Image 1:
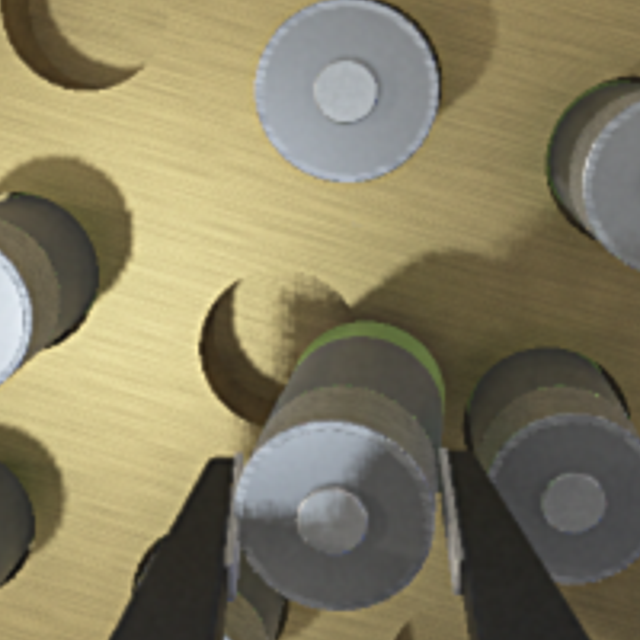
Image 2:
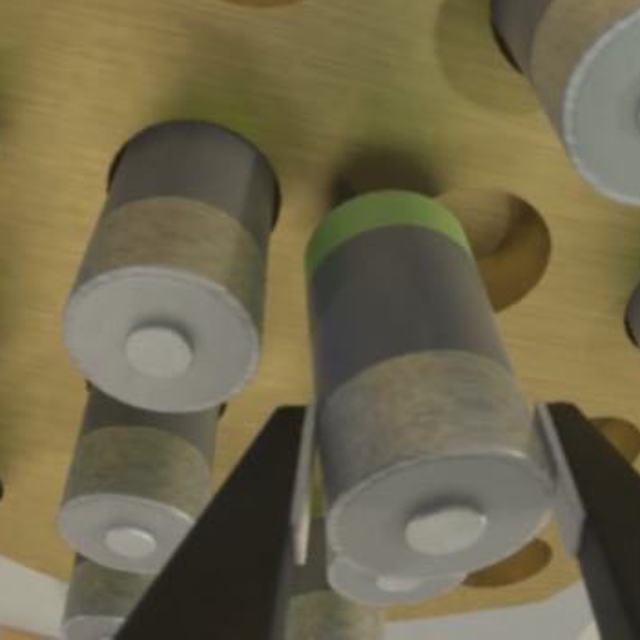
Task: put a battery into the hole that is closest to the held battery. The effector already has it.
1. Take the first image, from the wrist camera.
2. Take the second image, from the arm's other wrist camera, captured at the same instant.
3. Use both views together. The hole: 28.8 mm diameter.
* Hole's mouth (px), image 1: (280, 350)
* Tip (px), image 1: (367, 396)
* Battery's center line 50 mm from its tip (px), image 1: (333, 518)
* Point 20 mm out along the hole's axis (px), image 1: (267, 381)
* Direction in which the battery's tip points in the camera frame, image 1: [0.13, -0.17, 0.98]
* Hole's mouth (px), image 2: (470, 258)
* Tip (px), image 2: (385, 260)
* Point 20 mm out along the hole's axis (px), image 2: (490, 338)
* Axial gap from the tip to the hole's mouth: 7 mm
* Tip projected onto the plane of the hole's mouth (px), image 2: (382, 232)
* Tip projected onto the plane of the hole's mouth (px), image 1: (368, 383)
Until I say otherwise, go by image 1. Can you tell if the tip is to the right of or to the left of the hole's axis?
Right
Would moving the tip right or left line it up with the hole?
Left
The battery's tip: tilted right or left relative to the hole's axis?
Right
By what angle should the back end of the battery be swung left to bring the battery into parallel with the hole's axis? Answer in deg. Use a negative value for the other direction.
-3
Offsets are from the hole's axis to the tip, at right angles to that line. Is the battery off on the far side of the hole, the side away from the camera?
Yes
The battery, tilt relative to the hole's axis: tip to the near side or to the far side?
Near side
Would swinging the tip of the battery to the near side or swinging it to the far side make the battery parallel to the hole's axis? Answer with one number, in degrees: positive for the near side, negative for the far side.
-2
